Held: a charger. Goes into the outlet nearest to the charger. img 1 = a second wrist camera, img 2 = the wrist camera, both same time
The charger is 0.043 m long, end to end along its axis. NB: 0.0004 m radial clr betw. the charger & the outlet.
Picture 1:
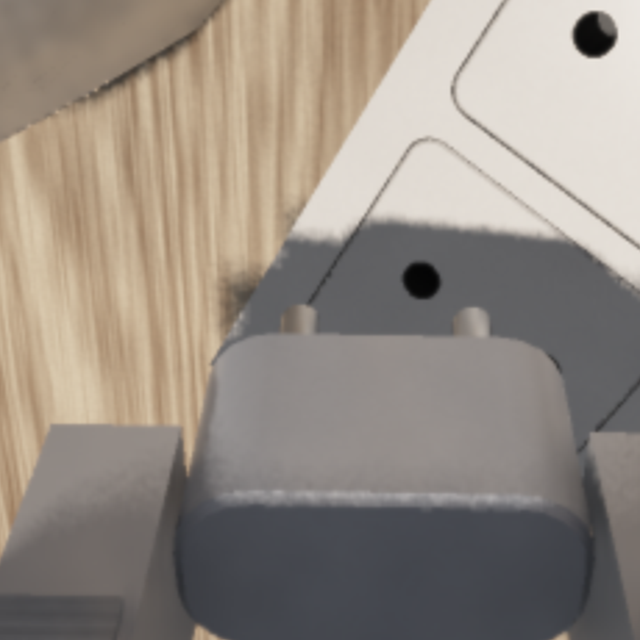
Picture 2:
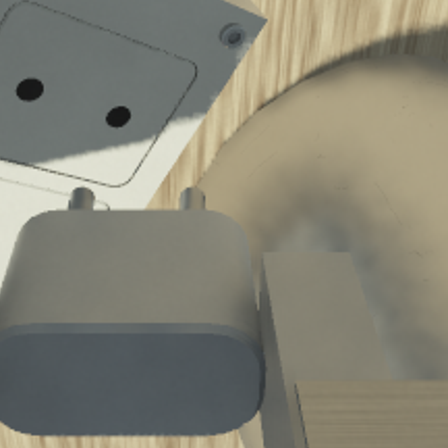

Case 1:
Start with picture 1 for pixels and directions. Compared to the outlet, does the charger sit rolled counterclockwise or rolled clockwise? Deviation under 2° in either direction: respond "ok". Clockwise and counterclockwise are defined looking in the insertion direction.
Counterclockwise
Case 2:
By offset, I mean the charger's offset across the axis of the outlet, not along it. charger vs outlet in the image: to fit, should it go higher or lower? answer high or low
low
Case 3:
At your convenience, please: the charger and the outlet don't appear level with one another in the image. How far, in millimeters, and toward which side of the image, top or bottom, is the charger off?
Toward the top, 7.1 mm
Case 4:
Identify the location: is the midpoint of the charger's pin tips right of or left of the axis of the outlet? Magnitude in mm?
Left, 5.9 mm
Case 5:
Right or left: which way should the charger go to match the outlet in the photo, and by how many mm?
Right, 5.9 mm
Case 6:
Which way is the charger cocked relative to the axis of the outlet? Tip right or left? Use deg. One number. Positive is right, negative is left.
-18
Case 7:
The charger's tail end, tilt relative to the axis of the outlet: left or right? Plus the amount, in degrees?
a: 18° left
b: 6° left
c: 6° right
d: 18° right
d
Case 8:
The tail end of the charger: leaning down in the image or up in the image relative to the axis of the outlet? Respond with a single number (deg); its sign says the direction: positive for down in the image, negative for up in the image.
11
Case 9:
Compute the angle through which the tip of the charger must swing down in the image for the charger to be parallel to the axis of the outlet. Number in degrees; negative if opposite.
11
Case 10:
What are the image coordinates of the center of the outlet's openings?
[481, 325]
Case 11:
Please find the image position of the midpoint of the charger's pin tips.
[386, 320]
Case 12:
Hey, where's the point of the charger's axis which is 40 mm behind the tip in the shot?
[383, 562]
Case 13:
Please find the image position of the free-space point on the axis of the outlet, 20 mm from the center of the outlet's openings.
[436, 384]
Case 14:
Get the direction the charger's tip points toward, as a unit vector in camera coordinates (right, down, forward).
[0.01, -0.62, 0.78]
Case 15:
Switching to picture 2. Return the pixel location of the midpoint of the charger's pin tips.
[137, 195]
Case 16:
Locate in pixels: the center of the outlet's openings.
[75, 103]
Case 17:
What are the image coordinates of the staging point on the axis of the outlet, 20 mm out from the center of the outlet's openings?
[101, 171]
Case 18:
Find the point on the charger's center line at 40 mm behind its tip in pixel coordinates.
[123, 371]
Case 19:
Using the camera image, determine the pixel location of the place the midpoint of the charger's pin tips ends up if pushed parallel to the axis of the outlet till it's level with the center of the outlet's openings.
[108, 127]
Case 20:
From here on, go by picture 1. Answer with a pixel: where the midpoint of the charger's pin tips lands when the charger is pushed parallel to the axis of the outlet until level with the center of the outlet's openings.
[437, 267]
